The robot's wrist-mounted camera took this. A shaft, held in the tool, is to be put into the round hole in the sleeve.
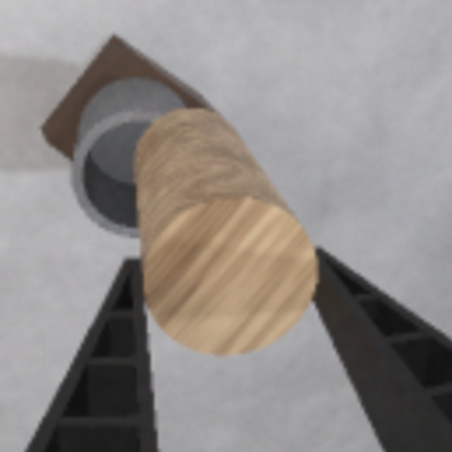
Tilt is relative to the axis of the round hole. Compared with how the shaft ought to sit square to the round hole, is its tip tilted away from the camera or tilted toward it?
Away from the camera
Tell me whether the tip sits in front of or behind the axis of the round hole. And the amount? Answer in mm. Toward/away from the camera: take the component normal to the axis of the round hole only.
In front, 1 mm
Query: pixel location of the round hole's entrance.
[139, 175]
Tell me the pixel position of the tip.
[190, 161]
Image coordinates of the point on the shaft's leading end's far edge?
[200, 212]
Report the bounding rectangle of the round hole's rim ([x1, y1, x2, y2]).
[82, 120, 196, 228]
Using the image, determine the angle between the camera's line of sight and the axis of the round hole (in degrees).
17°
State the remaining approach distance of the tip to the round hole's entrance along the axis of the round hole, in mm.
Can't tell exactly at this size: roughly 0 to 14 mm. A closer look would settle it.
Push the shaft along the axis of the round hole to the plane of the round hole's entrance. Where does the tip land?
[189, 161]
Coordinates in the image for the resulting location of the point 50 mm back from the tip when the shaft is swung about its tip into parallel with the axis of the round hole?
[213, 234]
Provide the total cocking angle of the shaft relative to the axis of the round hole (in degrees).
2°
